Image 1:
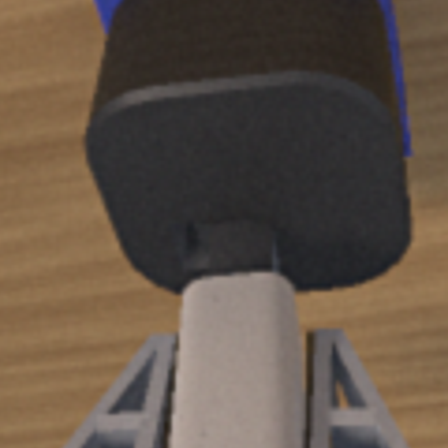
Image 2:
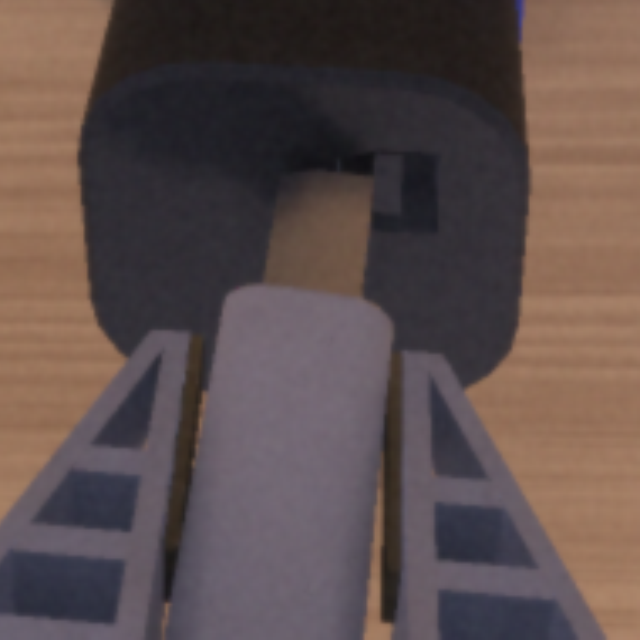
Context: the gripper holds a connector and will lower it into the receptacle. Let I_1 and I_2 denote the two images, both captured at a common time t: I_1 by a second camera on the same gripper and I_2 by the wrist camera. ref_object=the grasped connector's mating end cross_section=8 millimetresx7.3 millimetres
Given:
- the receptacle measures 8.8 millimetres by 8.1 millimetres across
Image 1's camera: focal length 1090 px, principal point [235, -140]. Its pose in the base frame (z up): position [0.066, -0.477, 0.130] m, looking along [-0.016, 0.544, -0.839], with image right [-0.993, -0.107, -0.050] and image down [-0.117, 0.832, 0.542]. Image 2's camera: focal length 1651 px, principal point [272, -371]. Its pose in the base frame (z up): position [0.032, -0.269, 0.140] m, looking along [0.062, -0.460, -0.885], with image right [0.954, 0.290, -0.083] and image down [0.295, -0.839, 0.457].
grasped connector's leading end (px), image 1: [245, 246]
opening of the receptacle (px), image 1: [207, 244]
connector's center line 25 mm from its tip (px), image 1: [242, 423]
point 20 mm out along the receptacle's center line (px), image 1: [193, 400]
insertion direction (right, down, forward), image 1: [0.05, -0.54, 0.84]
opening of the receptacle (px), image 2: [387, 191]
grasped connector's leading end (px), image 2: [326, 198]
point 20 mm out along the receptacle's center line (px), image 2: [381, 412]
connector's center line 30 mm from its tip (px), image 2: [271, 600]
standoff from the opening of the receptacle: 1 mm
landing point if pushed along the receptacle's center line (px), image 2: [326, 190]
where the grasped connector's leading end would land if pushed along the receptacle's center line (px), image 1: [245, 240]

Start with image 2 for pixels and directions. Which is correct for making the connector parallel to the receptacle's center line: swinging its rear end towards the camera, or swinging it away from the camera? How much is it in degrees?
towards, 10 degrees

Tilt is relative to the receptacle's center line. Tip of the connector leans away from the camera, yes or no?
No

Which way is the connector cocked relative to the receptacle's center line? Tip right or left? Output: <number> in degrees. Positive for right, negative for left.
3

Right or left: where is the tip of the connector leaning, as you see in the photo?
right

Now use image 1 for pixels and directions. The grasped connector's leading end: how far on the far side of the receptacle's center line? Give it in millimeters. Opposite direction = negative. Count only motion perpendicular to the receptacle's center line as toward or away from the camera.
-1
